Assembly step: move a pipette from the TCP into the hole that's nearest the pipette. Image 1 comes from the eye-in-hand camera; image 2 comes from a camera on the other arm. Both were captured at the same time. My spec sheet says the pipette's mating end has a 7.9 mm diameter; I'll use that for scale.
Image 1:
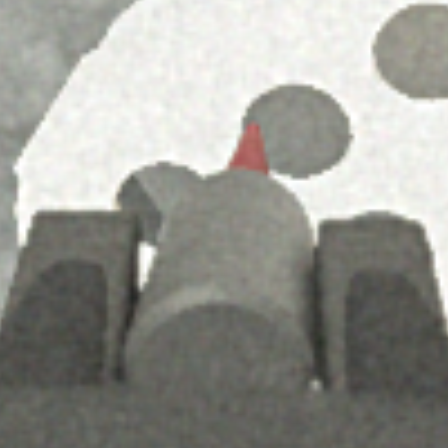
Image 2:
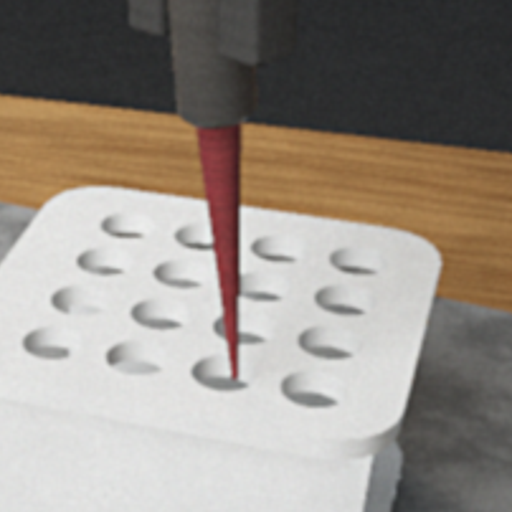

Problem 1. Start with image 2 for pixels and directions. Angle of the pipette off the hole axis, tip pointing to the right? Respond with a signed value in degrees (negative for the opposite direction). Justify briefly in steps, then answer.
Tip at (235, 377)
50 mm back along its center line: (219, 135)
If it were straight, that would be at (259, 128)
The difference has a component of 39.1 px to the left
At about 5.99 px/mm, that's 39.1 / 5.99 = 6.5 mm
Its back end leans asin(6.5 / 50) = 7° that way, so its tip points to the right
So: 7

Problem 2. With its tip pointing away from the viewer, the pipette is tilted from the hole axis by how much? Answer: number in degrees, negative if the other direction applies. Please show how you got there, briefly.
If it were straight, the pipette would be seen about 57° from end-on
It's seen about 54° from end-on
Its back end leans 57 - 54 = 3° toward the viewer, so its tip points away from the viewer
So: 3

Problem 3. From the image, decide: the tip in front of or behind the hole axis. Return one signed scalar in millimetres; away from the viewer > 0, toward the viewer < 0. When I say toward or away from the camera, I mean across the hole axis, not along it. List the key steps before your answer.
Image 2: tip at (235, 377), hole at (223, 373)
Image 1: tip at (253, 129), hole at (295, 138)
Let g be the gap along the axis, d the offset away from image 2's camera, and s the offset to the right in image 2
s ≈ 2.3 mm
In image 2 it looks -0.6 mm out along the axis: 0.84 g + 0.55 d = -0.6
In image 1 it looks -4.8 mm across the axis (right is positive): 0.82 d - 0.57 s = -4.8
Solving: g = 2.1 mm, d = -4.3 mm
So: -4.3

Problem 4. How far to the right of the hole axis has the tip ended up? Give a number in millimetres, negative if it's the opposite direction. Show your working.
Tip at (235, 377), hole at (223, 373)
Gap along the axis ≈ 2.1 mm
Pushed straight in, it lands at (234, 386)
Its miss has a component of 11.8 px to the right
Scale that way ≈ 5.21 px/mm
Offset = 11.8 / 5.21 = 2.3 mm
So: 2.3
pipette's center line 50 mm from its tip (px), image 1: (238, 231)
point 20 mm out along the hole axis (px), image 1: (282, 197)
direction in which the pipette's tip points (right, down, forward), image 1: [0.03, -0.20, 0.98]
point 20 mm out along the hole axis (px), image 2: (231, 282)
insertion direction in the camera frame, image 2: [0.01, 0.77, 0.63]
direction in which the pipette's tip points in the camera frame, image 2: [0.15, 0.75, 0.65]
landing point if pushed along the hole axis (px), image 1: (254, 124)

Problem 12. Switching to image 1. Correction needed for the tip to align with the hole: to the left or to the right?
right

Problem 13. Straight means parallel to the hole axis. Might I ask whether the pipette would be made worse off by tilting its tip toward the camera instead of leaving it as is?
No

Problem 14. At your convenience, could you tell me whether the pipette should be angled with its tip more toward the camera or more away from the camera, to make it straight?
Toward
